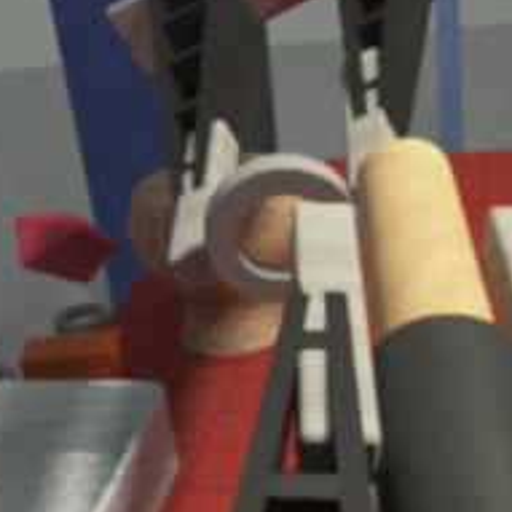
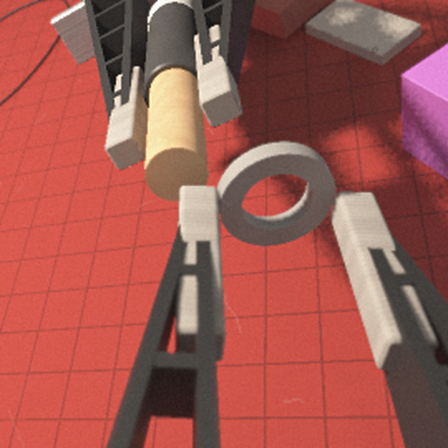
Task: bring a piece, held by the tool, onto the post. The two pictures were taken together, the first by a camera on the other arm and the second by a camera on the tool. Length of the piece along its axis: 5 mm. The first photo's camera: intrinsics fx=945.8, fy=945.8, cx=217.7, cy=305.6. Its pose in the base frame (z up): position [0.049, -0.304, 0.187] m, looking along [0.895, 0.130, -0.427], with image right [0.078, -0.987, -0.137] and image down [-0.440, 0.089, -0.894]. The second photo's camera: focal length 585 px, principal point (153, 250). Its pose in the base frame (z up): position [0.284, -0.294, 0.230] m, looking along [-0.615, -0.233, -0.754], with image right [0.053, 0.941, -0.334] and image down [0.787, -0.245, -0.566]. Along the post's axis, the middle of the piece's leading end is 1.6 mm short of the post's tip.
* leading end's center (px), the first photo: (282, 238)
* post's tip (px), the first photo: (402, 180)
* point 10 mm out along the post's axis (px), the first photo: (396, 148)
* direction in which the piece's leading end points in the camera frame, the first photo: [0.02, 0.55, -0.84]
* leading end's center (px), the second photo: (272, 190)
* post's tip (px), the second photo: (176, 175)
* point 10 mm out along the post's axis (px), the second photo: (177, 201)
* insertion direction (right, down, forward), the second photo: [0.02, -0.64, 0.77]
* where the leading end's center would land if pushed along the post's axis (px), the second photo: (271, 186)
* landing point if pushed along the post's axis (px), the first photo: (282, 244)
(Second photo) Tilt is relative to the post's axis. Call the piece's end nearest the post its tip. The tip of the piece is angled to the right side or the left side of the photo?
It is angled to the left side.
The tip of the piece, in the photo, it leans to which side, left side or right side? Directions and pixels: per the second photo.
left
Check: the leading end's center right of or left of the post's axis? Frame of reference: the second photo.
right
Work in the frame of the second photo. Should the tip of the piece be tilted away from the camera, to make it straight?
Yes
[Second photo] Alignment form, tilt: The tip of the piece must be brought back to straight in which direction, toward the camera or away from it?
The tip must be brought back 4° away from the camera.
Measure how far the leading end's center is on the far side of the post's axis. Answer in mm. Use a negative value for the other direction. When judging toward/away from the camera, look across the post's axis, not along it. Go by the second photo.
6.4
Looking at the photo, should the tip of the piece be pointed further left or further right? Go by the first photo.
It should be pointed further left.
